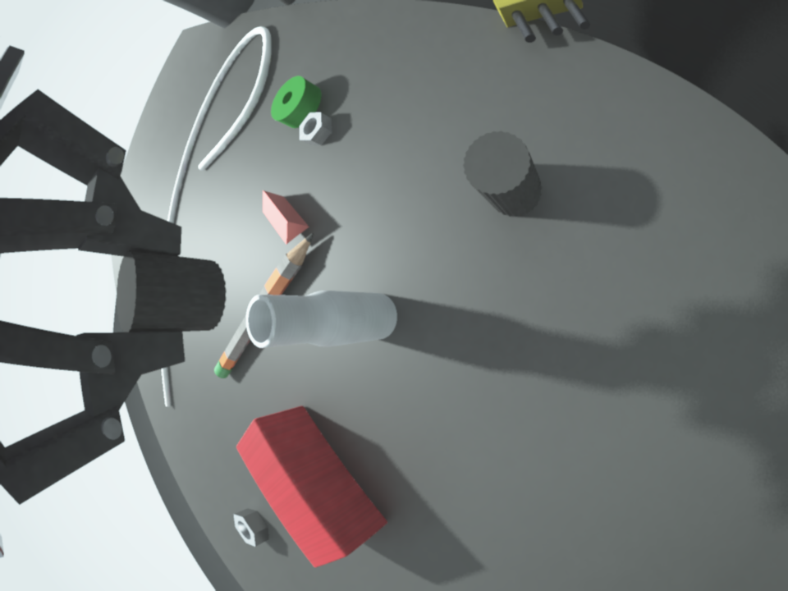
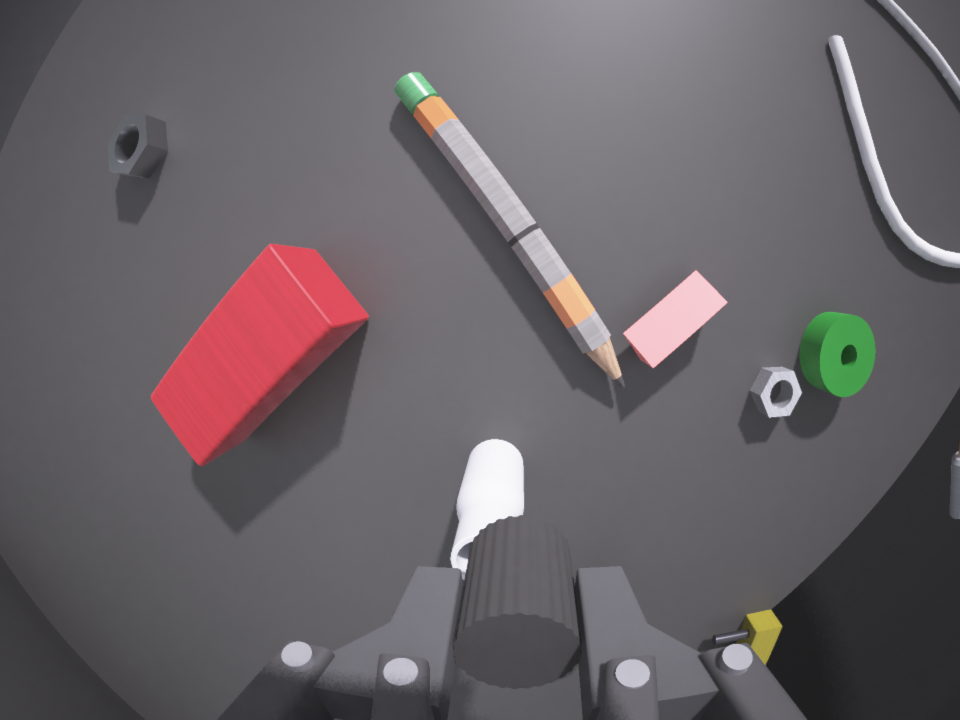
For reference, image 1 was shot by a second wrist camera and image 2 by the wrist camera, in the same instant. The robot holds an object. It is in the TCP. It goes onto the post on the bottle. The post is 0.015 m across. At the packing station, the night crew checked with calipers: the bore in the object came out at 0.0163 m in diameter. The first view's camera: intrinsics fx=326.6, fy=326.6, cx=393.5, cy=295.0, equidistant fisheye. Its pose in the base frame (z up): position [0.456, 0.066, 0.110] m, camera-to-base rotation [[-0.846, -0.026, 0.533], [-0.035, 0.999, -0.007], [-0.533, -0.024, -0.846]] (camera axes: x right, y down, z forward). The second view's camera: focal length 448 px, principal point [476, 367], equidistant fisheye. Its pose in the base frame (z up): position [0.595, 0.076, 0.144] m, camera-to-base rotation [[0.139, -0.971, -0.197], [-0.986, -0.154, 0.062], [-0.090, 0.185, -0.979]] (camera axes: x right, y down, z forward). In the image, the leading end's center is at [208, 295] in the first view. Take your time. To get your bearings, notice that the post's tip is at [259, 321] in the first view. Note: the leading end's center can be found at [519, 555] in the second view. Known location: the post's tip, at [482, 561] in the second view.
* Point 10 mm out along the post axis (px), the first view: [228, 322]
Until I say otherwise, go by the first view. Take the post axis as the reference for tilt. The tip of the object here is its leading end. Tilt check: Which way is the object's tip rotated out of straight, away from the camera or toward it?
The tip is rotated 4.5° away from the camera.
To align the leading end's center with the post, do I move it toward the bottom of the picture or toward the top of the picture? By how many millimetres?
Down, 7.3 mm
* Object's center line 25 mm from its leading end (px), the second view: [517, 653]
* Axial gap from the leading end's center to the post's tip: 11.2 mm
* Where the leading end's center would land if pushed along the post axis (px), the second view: [519, 527]
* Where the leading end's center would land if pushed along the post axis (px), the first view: [240, 296]
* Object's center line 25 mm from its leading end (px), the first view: [126, 292]
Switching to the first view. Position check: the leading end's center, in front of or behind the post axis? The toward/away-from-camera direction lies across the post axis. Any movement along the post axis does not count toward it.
Behind
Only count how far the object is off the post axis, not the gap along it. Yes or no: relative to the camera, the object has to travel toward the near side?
Yes
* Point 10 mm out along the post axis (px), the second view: [478, 588]
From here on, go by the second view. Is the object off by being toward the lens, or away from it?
Toward the lens, 10.2 mm.
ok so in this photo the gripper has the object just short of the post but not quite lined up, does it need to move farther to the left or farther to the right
farther to the left
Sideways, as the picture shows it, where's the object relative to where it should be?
Too far right
